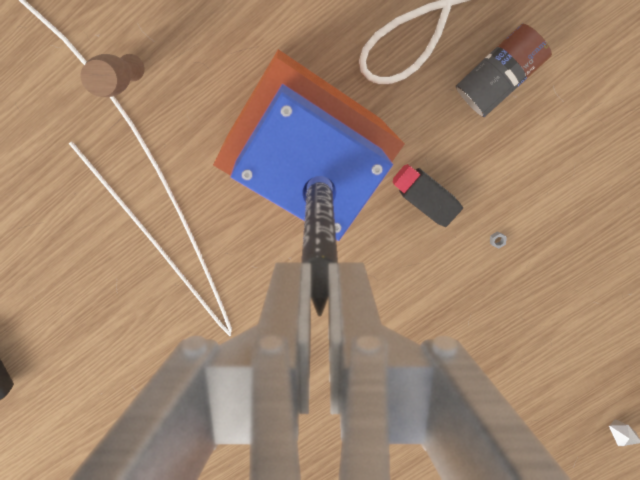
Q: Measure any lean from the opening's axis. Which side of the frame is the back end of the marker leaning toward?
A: Left
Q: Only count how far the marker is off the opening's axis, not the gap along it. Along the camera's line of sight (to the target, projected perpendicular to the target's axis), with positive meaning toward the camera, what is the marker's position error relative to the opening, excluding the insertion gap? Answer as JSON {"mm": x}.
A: {"mm": 4.0}
